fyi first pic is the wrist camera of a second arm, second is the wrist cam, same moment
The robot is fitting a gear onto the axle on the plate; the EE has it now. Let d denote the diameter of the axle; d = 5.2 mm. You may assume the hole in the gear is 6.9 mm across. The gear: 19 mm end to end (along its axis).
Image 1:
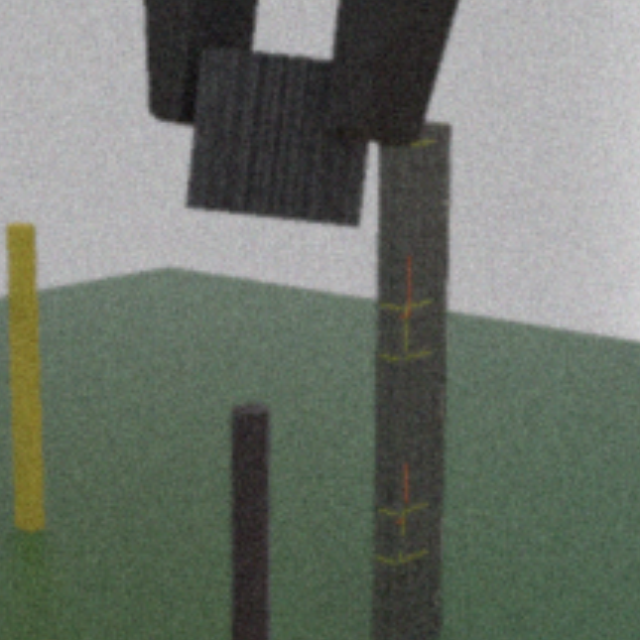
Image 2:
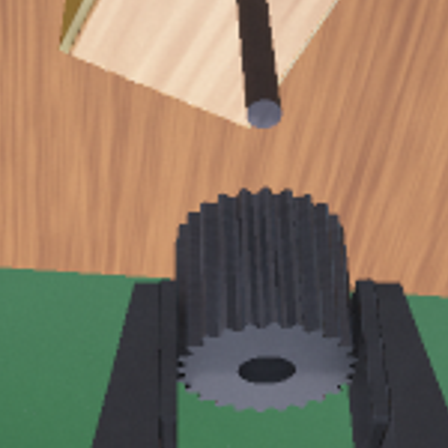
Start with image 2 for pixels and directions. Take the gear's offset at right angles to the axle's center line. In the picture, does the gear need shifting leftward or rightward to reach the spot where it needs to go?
It needs shifting rightward.
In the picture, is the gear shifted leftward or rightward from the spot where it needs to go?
It's shifted leftward.
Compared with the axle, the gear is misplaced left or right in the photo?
Left
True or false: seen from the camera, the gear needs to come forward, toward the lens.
True
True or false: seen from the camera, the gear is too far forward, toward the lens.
False
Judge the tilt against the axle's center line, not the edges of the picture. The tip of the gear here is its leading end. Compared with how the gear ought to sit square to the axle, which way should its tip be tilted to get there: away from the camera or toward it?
Away from the camera
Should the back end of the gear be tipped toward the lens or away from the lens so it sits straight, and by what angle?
Toward the lens, 10°
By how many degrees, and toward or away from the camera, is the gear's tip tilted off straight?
10 degrees, toward the camera.
